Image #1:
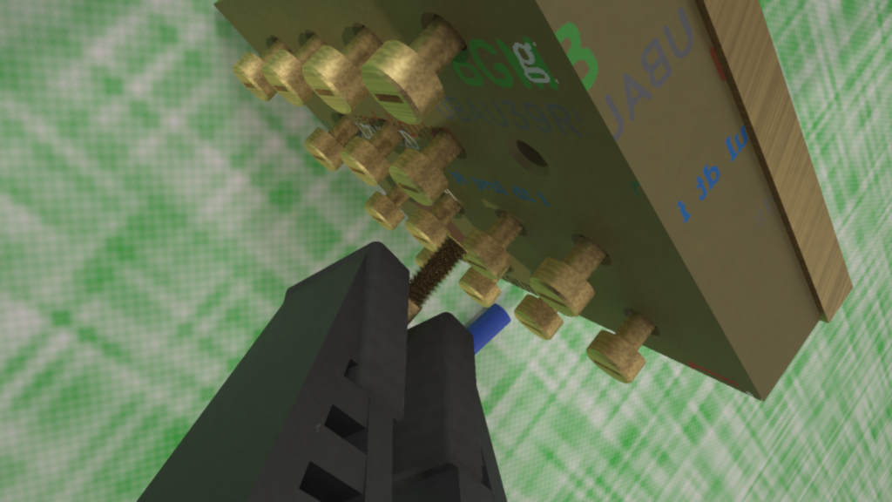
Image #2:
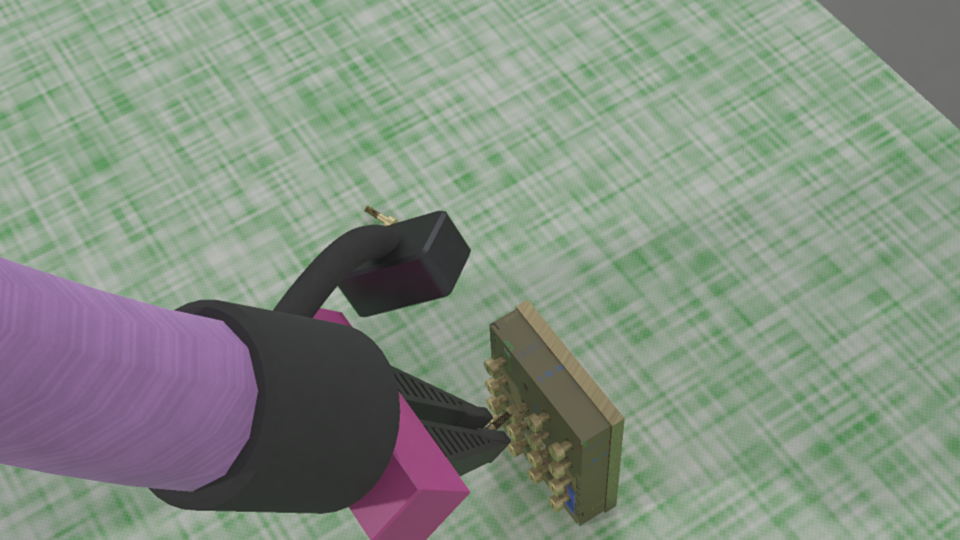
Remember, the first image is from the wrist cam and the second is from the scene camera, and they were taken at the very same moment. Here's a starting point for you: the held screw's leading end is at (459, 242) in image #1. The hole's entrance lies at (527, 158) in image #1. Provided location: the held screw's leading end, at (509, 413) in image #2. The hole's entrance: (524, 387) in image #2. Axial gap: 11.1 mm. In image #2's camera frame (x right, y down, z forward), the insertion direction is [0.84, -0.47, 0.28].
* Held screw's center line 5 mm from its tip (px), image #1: (432, 273)
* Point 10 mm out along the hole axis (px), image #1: (472, 223)
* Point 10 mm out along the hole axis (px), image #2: (505, 398)
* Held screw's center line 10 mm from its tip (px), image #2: (491, 427)
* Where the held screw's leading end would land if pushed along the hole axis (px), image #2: (530, 401)
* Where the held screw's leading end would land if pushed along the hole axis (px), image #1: (515, 176)
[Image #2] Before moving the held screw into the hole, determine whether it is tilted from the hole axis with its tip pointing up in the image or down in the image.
Up
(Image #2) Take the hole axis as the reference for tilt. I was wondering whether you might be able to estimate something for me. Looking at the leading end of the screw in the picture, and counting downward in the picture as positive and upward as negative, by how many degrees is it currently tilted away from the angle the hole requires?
-8°
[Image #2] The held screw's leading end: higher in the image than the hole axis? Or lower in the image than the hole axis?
Lower
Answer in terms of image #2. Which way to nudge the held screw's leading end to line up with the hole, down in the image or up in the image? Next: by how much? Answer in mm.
Up, 6 mm
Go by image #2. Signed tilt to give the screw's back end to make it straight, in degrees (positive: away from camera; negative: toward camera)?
-6°
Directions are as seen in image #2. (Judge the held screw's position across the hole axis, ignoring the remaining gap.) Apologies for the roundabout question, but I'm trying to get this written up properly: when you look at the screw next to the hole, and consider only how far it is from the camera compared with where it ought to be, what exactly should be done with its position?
Move it closer to the camera
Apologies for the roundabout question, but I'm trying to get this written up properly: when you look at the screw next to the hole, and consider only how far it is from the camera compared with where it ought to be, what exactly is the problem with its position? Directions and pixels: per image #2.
It's too far from the camera
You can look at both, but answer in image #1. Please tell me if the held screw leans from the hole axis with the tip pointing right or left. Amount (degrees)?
Right, 1°
